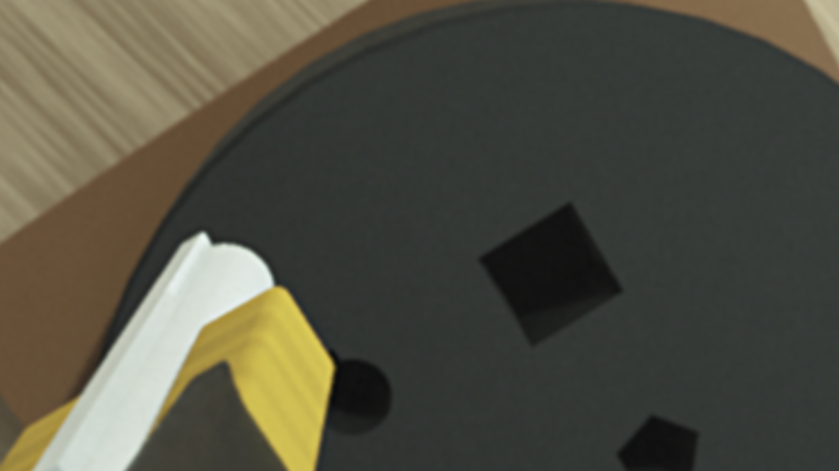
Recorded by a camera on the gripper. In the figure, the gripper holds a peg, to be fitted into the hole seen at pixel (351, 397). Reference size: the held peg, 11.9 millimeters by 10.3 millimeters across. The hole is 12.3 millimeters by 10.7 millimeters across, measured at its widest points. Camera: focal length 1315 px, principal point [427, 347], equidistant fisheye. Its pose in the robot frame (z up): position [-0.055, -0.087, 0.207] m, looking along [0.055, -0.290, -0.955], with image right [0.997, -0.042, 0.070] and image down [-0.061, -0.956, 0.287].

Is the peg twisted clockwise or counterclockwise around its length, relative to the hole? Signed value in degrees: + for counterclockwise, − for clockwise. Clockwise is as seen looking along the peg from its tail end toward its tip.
-2
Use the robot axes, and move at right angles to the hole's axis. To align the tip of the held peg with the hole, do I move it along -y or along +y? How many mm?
-y, 22 mm
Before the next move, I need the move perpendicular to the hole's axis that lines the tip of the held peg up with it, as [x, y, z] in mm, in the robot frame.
[12.7, -21.6, 0.0]
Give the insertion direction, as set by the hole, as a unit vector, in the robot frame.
[0.00, 0.00, -1.00]
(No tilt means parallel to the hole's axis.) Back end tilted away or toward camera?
away
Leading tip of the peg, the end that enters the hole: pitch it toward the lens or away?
Away
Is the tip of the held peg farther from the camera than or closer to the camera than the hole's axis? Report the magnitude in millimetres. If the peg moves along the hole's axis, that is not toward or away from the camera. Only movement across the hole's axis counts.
Closer, 19 mm
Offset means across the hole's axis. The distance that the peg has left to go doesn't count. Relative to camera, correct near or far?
Far
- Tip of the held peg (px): [226, 290]
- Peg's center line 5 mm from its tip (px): [219, 304]
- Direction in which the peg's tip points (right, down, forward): [0.00, -0.33, 0.94]
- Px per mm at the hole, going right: 7.6
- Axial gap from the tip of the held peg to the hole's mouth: 25 mm
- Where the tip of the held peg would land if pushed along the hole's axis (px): [241, 242]
